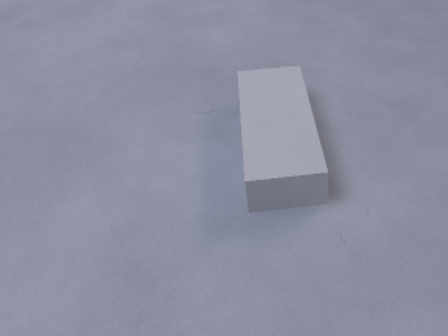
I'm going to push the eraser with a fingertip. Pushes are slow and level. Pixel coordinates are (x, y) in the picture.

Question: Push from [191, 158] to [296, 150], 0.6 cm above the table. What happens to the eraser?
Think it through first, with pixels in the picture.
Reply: In the picture, it goes mostly right.
The center of mass is at [277, 129].
The push's line passes below the center of mass.
Pushing right, below the center of mass, turns it counterclockwise.
Answer: It slides, and turns counterclockwise by about 40° (seen from above).
